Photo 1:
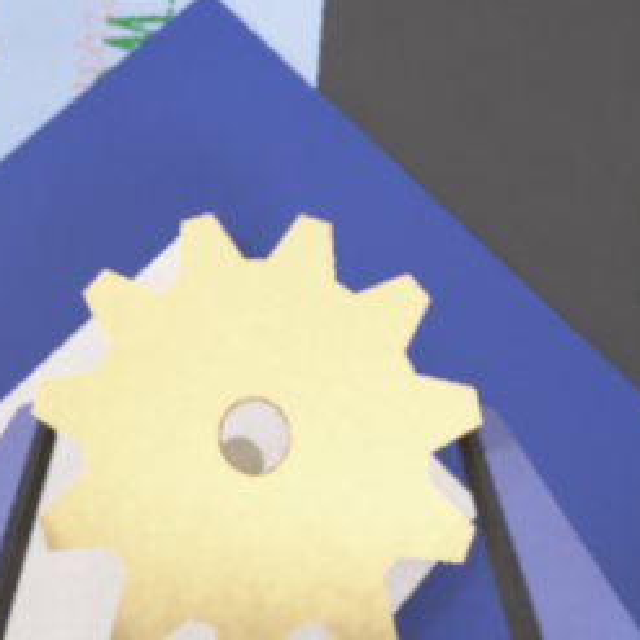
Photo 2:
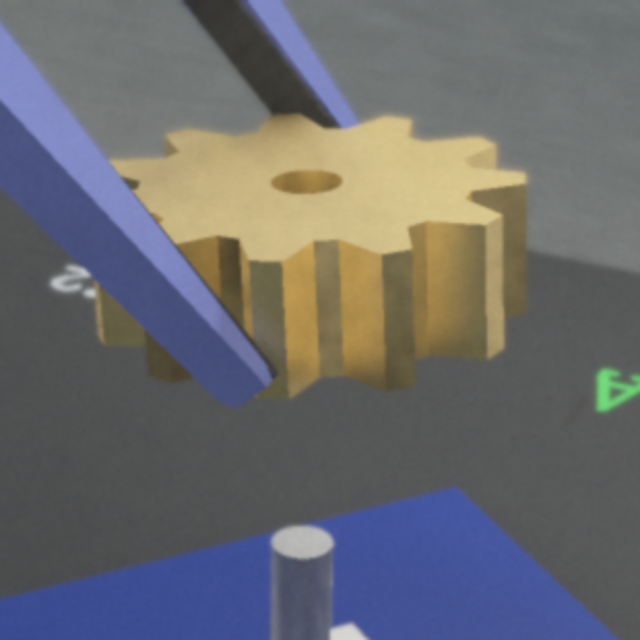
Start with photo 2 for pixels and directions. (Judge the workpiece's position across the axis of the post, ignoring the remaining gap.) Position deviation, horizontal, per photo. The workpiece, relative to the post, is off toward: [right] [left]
Right

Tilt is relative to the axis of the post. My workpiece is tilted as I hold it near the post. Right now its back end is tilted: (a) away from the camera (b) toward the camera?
a

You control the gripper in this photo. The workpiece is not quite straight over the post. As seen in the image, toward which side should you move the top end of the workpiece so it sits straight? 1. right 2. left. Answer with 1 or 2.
1

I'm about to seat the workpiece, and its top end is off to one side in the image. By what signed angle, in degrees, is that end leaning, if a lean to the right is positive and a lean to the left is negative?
-3.4°

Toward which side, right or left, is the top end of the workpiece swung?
left
